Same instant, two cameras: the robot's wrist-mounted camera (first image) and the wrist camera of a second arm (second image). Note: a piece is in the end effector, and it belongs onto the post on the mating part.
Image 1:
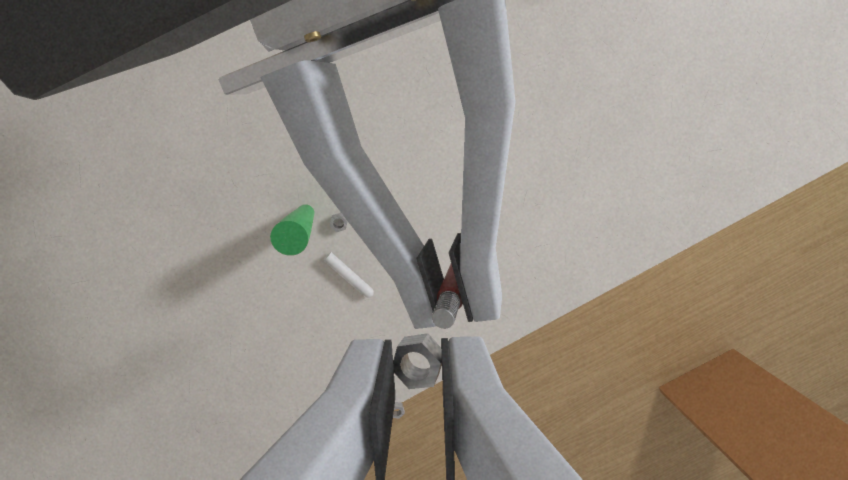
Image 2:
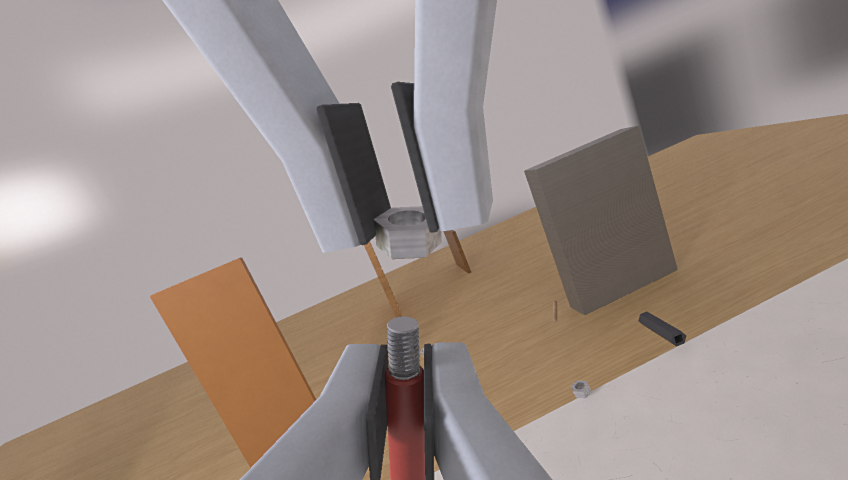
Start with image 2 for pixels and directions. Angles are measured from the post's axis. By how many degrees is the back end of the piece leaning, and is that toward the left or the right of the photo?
2°, toward the left.
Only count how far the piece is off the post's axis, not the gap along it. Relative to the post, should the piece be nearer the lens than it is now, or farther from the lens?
Farther
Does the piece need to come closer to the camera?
No.
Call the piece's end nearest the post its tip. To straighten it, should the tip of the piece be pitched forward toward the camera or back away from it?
The tip should be pitched forward toward the camera.
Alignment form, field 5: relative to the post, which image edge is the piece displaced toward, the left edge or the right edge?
Right edge
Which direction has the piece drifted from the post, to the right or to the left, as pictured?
It has drifted to the right.
